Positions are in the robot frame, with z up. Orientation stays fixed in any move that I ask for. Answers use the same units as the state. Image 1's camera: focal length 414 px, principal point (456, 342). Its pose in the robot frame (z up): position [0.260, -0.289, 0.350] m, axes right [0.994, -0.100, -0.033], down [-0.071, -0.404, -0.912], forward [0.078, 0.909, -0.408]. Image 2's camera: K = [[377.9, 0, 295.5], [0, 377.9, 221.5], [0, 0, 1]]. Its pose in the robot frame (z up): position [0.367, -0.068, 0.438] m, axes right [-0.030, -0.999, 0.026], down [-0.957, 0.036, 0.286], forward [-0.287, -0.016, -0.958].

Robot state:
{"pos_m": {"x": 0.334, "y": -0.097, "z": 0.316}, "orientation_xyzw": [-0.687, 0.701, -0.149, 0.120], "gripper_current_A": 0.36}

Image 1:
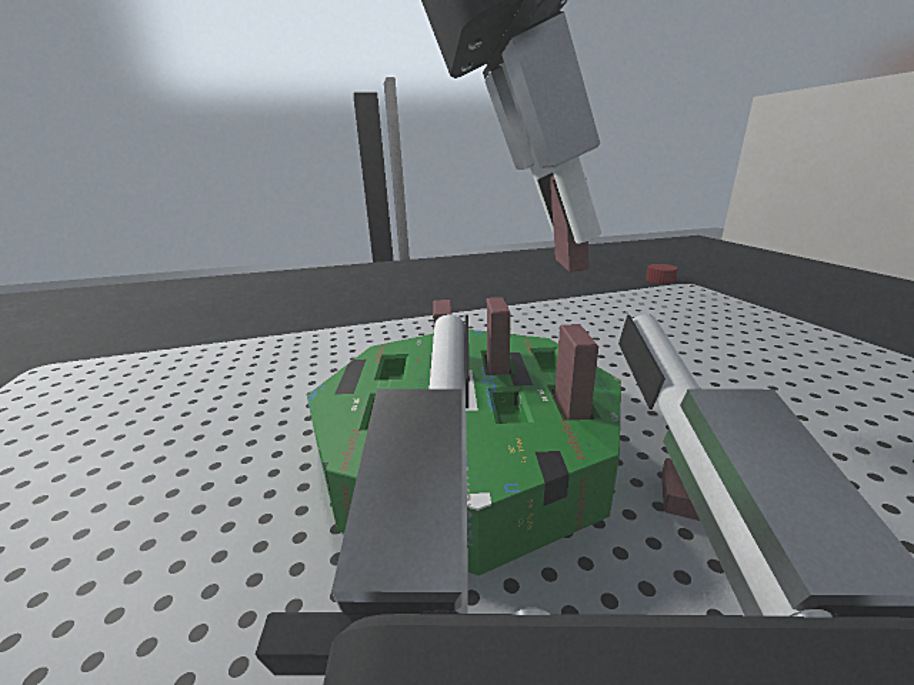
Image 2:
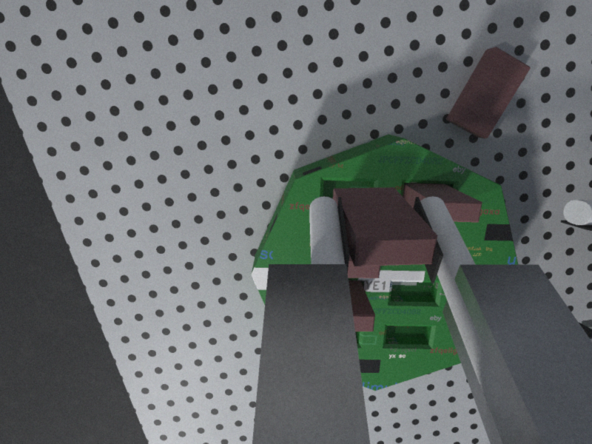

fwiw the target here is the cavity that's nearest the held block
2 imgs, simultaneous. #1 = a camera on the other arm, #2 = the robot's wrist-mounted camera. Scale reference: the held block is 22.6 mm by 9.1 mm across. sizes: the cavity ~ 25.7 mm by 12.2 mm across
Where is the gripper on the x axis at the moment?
0.334 m
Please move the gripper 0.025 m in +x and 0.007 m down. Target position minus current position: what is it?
{"x": 0.025, "y": 0.000, "z": -0.007}
